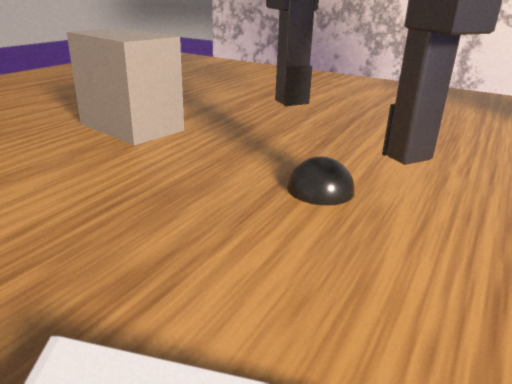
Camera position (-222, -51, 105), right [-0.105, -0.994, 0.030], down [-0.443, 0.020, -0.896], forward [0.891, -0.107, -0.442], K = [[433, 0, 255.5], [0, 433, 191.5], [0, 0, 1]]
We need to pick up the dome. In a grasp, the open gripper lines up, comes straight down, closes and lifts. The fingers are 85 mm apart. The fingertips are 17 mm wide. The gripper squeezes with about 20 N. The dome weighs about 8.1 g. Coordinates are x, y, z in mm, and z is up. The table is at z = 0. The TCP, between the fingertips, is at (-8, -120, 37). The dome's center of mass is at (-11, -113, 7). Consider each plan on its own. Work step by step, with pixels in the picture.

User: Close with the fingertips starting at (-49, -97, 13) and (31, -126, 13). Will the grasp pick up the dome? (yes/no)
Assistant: Open fingertips: (309, 202) and (327, 142)
Their height above the table: 13 mm
Way in: clear.
The fingers overlap it by 6 mm from their tips.
They meet a corner or a slope.
That's too steep for friction to hold.
Answer: no

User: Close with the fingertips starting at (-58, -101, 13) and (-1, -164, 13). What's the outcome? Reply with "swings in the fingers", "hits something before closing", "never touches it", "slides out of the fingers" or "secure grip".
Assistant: Open fingertips: (322, 211) and (405, 161)
Their height above the table: 13 mm
Way in: clear.
Between the pads: nothing. They close 5 mm to the side of it.
Answer: never touches it
